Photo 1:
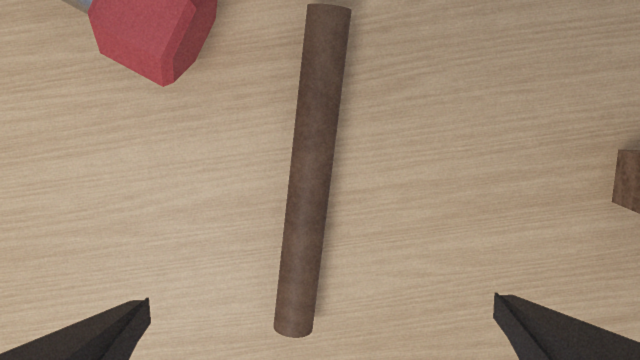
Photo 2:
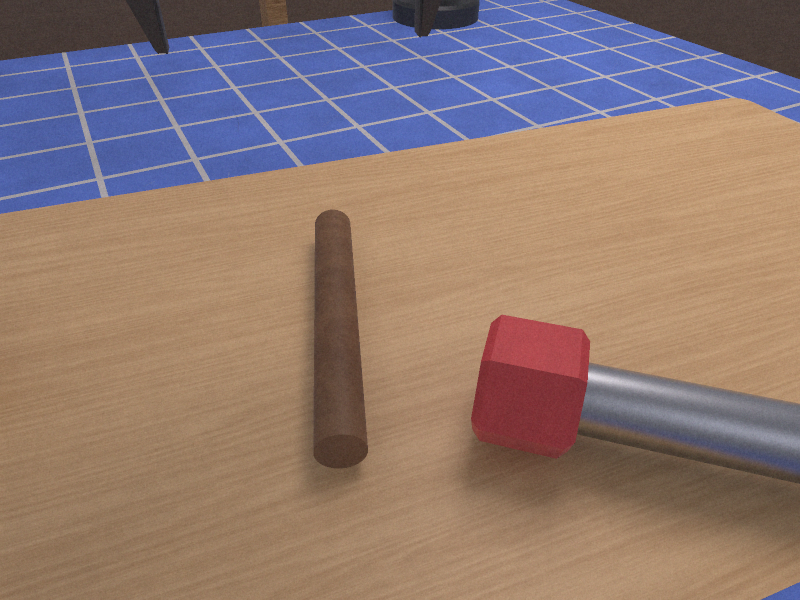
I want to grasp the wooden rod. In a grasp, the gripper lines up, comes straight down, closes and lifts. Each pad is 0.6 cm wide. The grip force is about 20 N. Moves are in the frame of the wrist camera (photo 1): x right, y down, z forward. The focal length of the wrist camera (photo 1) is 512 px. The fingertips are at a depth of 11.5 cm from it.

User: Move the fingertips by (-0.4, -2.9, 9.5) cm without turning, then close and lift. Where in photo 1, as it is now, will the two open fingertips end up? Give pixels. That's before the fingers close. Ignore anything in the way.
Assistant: (216, 181) and (404, 178)

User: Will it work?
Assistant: No
